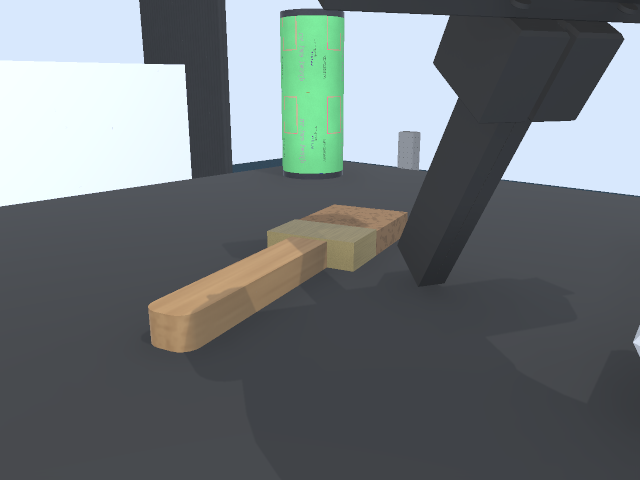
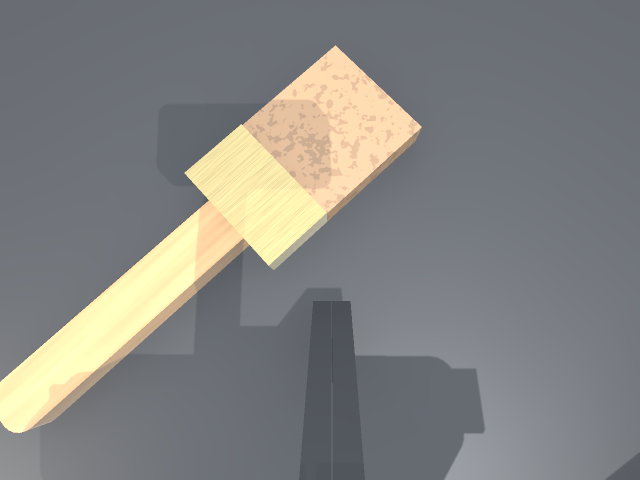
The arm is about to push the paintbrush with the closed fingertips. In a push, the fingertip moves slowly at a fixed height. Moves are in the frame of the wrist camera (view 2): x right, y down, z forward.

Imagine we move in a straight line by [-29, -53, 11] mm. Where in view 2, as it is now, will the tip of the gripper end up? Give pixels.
[249, 172]

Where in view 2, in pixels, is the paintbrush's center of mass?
[237, 216]

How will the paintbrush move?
It slides, and turns counterclockwise by about 25° (seen from above).
